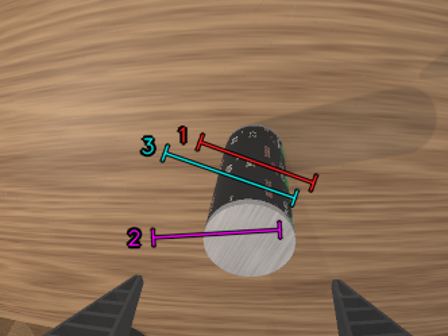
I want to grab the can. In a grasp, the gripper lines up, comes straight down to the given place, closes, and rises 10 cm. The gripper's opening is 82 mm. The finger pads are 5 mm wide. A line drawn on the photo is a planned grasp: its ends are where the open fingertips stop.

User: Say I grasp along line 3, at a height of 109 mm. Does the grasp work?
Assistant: No.
